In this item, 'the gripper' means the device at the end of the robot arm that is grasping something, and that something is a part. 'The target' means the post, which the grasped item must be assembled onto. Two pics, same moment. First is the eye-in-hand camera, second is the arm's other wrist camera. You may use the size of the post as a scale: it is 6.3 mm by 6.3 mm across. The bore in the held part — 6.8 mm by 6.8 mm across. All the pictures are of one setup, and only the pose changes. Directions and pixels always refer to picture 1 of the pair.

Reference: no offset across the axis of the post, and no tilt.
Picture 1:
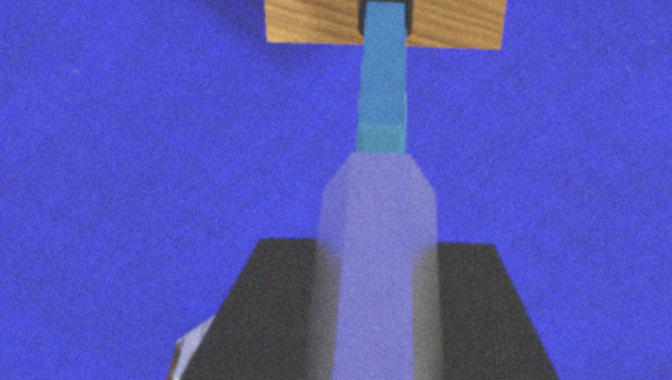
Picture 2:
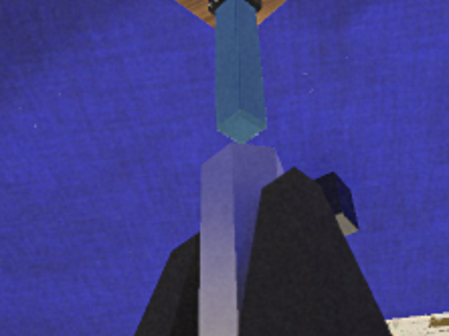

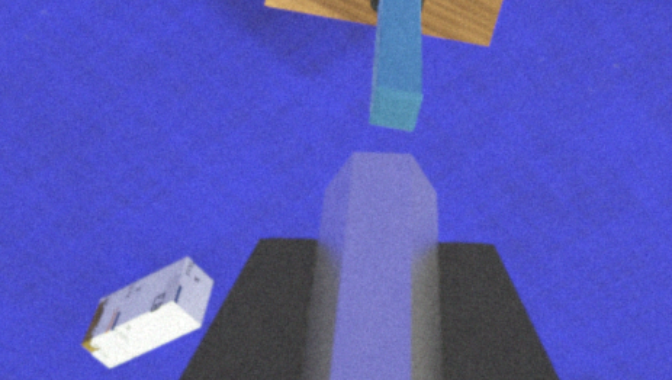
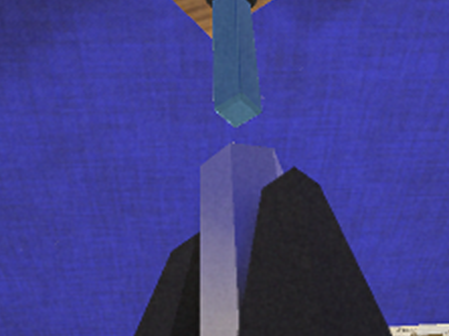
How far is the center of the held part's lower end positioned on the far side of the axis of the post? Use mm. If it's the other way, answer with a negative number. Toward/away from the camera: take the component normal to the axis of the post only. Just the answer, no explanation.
+1.2
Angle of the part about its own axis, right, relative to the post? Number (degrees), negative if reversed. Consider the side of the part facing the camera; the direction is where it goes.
-9
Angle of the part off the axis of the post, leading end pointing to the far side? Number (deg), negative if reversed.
0
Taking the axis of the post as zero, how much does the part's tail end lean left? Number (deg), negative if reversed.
0
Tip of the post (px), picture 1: [395, 112]
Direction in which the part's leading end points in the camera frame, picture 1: [0.00, -0.51, 0.86]

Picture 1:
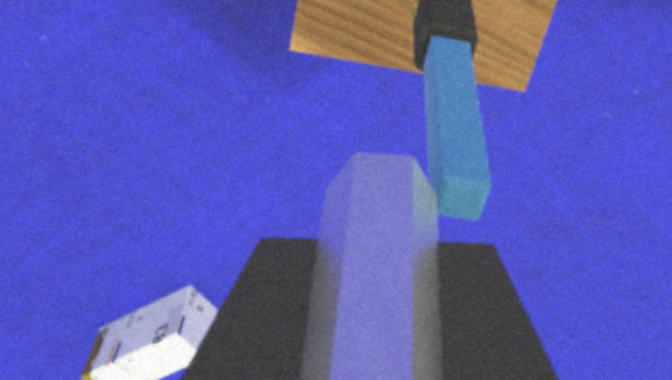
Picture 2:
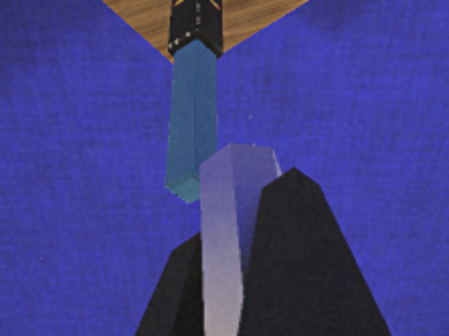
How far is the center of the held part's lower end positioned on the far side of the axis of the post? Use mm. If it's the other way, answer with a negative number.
-2.6
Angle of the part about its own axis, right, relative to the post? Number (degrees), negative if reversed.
-8
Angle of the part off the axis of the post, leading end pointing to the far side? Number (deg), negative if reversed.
+2
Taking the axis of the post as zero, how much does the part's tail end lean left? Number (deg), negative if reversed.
+1
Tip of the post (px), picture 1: [460, 202]
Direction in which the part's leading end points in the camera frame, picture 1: [0.00, -0.48, 0.88]

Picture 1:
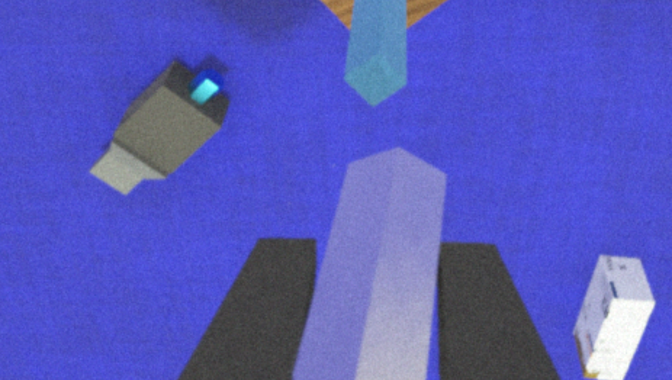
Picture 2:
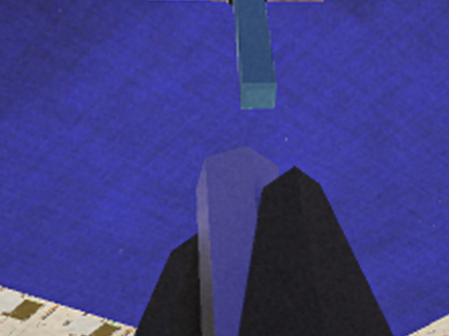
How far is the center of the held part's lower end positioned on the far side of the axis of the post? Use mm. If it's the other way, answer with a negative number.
+3.5
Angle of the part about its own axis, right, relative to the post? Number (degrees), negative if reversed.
+12
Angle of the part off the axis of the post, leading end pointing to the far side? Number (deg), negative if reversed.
-3
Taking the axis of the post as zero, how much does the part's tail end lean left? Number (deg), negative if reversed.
+6
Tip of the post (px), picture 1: [375, 84]
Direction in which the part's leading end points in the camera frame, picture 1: [0.10, -0.54, 0.83]

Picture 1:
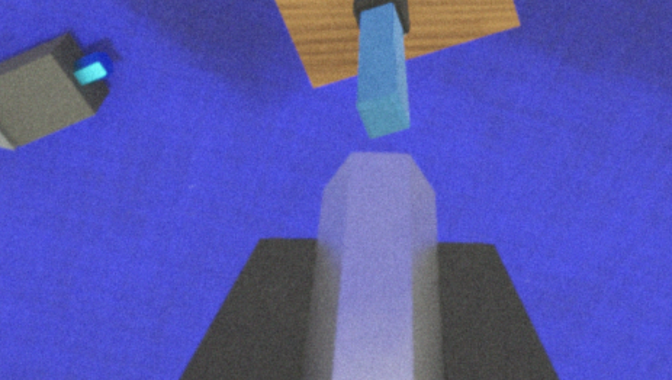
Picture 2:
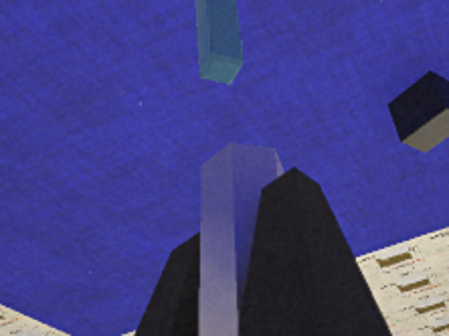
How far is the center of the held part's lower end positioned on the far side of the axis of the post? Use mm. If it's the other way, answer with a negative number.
-2.3
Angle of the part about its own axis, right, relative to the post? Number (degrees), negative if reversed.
+20
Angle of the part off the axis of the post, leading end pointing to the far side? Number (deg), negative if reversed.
-5
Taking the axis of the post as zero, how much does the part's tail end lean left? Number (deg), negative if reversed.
+2
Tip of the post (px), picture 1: [383, 118]
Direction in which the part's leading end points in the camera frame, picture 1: [-0.02, -0.51, 0.86]

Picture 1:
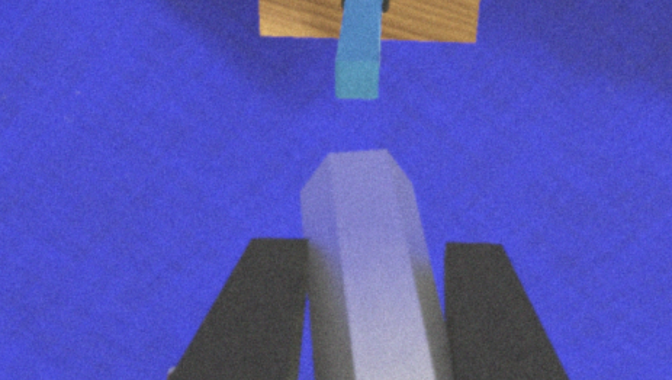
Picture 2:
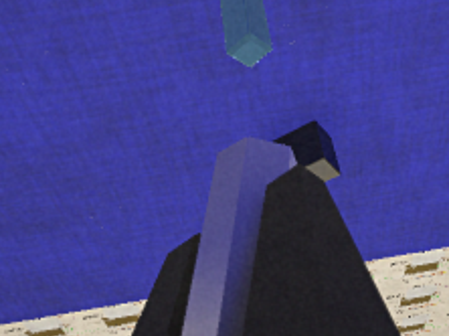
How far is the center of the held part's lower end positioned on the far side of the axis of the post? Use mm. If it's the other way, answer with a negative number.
+0.5
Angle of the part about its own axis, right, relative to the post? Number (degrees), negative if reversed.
0
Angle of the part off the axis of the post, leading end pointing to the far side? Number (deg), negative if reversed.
-9
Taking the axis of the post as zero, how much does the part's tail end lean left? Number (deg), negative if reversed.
-10
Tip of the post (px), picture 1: [356, 82]
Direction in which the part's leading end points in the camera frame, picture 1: [-0.17, -0.58, 0.80]
